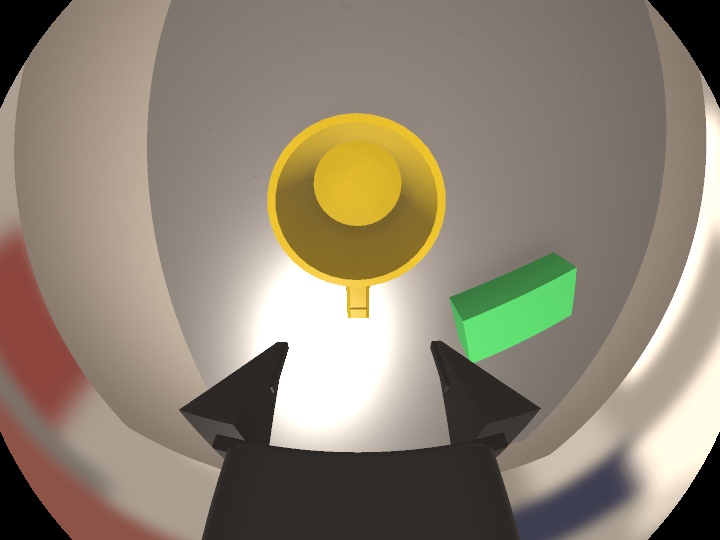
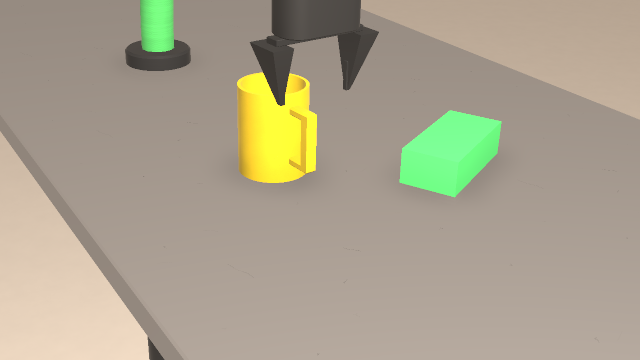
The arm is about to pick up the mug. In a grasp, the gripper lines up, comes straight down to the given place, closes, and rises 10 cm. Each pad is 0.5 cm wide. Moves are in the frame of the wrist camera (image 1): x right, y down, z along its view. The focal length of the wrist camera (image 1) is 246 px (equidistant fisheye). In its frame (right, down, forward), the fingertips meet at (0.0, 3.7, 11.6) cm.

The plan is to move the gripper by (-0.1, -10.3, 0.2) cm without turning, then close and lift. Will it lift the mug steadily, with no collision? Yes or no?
Yes

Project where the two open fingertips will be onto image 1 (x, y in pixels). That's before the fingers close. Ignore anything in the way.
(292, 147) and (424, 147)

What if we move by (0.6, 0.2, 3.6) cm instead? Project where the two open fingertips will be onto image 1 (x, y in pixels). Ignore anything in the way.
(313, 332) and (423, 331)

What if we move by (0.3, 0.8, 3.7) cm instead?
(309, 339) and (419, 338)

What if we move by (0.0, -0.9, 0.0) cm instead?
(287, 326) and (431, 326)

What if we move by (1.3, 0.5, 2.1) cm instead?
(320, 342) and (440, 340)
